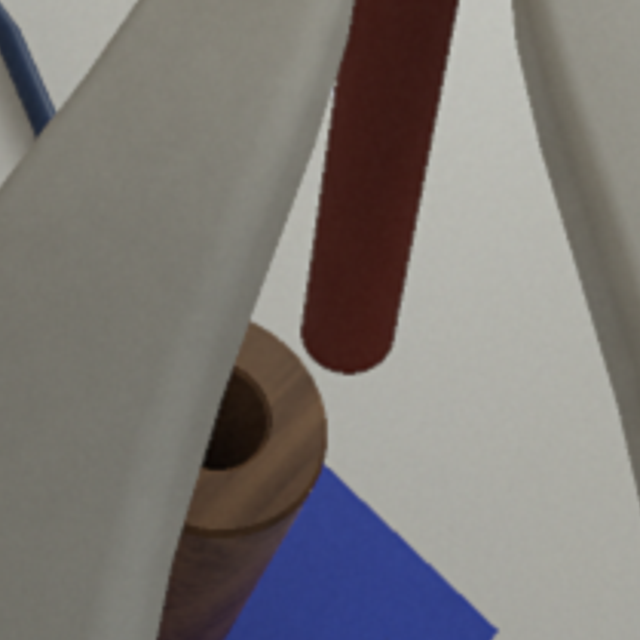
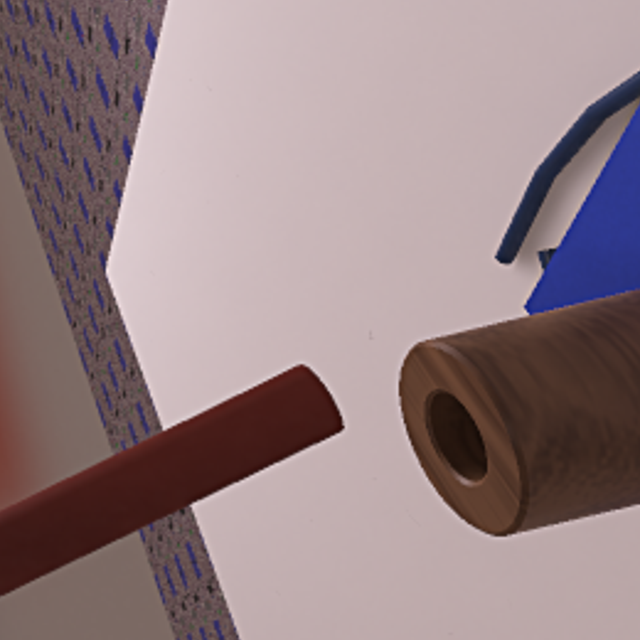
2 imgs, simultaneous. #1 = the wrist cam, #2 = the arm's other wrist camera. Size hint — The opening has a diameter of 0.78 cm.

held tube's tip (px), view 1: x=347, y=332
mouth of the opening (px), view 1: x=213, y=414
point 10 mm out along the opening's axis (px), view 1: x=257, y=328
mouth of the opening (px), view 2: x=454, y=437
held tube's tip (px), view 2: x=320, y=397
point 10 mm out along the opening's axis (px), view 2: x=340, y=464
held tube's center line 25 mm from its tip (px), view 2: x=56, y=525
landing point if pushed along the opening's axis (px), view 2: x=440, y=368
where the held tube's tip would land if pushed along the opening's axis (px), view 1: x=298, y=420
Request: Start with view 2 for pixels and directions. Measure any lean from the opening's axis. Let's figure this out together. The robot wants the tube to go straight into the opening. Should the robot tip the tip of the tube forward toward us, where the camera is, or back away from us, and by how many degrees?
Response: Back away from us, 6 degrees.
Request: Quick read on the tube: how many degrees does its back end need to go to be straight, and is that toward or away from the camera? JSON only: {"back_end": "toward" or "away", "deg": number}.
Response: {"back_end": "toward", "deg": 6}
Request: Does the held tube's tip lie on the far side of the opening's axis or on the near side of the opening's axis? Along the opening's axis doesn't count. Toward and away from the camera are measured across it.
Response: near side
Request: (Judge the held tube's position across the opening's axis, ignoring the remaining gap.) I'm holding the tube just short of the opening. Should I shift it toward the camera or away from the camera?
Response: I should shift it away from the camera.
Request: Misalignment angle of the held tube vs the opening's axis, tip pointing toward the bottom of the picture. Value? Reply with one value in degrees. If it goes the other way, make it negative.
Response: -12
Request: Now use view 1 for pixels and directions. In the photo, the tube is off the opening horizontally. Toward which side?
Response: The right side
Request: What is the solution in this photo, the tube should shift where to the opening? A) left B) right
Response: A
